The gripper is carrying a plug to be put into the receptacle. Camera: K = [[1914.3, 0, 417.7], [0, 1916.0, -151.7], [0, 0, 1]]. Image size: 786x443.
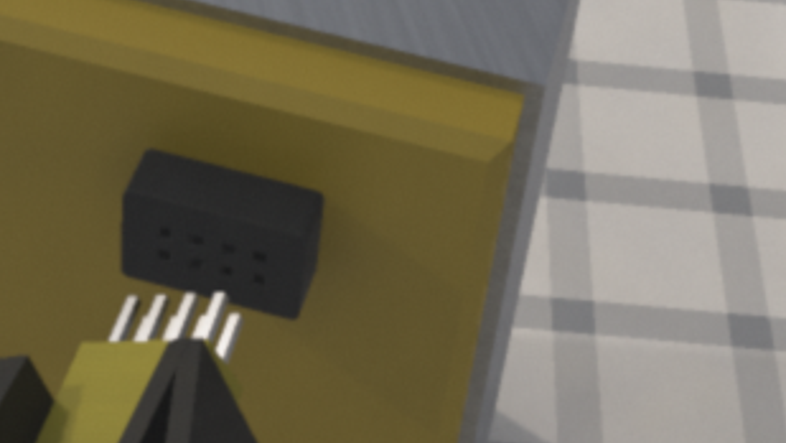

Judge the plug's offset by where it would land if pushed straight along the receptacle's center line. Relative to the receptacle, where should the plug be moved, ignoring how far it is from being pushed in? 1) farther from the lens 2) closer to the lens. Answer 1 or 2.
1
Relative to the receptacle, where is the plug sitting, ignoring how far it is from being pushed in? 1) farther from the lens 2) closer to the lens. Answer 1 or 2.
2
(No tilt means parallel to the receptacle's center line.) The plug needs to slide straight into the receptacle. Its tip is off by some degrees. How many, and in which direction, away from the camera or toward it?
7 degrees, toward the camera.
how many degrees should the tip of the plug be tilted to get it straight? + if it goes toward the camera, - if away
-7°
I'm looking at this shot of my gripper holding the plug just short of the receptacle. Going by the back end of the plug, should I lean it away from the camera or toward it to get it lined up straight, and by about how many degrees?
Toward the camera, 7°
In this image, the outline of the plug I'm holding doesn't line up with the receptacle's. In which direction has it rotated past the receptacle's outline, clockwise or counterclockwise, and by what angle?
Counterclockwise, 27°.
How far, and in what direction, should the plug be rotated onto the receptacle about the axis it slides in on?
27 degrees clockwise
